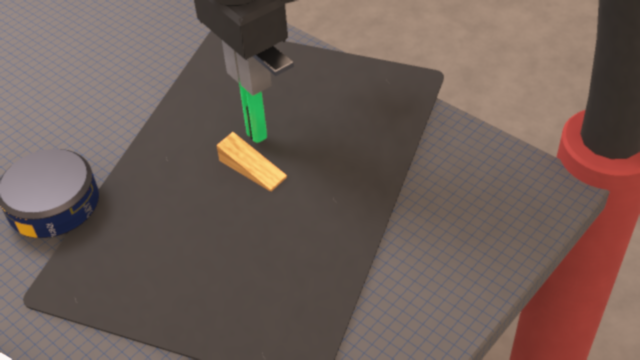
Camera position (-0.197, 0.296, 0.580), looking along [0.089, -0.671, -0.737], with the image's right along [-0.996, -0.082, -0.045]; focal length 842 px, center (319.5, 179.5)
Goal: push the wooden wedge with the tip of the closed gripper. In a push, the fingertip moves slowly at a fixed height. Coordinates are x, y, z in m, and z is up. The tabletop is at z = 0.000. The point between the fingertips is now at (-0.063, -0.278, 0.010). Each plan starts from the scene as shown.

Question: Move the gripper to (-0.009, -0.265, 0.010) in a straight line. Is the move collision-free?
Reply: No

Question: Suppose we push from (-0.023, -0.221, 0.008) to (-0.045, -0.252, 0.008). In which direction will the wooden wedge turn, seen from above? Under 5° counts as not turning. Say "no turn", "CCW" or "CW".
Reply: CW

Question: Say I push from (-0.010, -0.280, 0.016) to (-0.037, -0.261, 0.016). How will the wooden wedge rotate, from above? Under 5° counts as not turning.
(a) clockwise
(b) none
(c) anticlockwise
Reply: b
